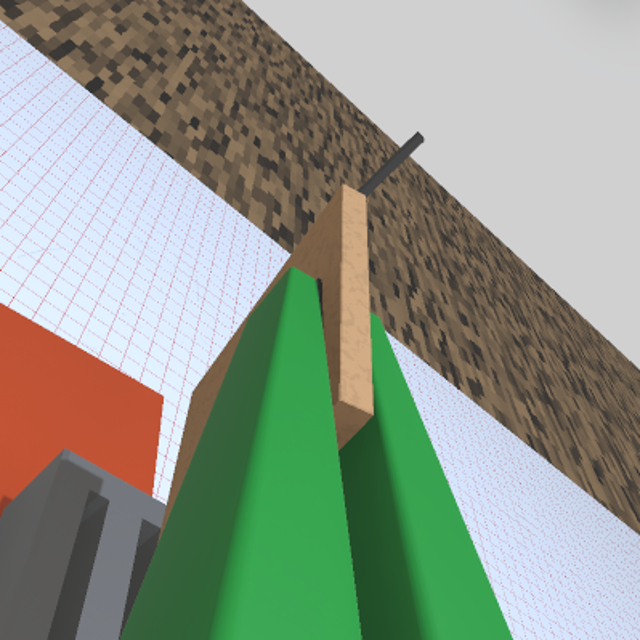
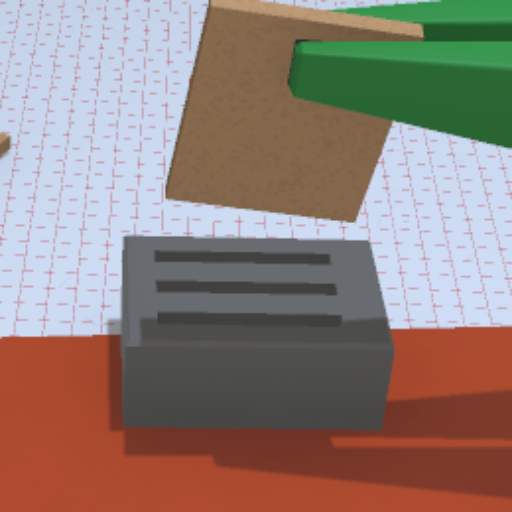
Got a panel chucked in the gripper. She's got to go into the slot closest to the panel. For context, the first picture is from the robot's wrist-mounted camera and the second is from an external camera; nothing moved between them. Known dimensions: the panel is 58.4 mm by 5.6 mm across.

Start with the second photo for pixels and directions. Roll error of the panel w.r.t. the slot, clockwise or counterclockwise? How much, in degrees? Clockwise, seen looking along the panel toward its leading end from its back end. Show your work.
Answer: Across its leading end, its midline runs from x=165, y=193 to x=354, y=217
Matched to the slot, that would run from x=165, y=193 to x=354, y=217
So it's rolled about 0°
So: 0 degrees
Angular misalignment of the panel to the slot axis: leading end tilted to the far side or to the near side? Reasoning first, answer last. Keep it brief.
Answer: If it were straight, the panel would be seen about 58° from end-on
It's seen about 48° from end-on
Its back end leans 58 - 48 = 10° to the near side, so its leading end points to the far side
So: Far side
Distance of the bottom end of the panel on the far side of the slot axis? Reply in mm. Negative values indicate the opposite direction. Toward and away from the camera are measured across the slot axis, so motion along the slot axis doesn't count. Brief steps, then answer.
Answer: The second photo: leading end at x=260, y=205, slot at x=250, y=319
The first photo: leading end at x=181, y=493, slot at x=74, y=588
Let g be the gap along the axis, d the offset away from the second photo's camera, and s the offset to the right in the second photo
s ≈ -0.2 mm
In the second photo it looks 34.4 mm out along the axis: 0.81 g + 0.58 d = 34.4
In the first photo it looks -0.4 mm across the axis (down is positive): 0.92 d + 0.39 s = -0.4
Solving: g = 42.7 mm, d = -0.4 mm
So: -0.4
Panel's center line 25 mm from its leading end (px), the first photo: x=233, y=429
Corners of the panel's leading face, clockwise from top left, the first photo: x=191, y=392, x=211, y=400, x=167, y=625, x=140, y=616
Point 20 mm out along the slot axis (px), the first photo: x=122, y=546
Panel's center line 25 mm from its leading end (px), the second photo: x=279, y=142
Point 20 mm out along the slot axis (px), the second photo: x=255, y=267
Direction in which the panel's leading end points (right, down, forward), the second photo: [-0.19, 0.59, 0.78]
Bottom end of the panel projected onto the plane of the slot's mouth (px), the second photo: x=249, y=320
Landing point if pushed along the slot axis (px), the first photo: x=73, y=587
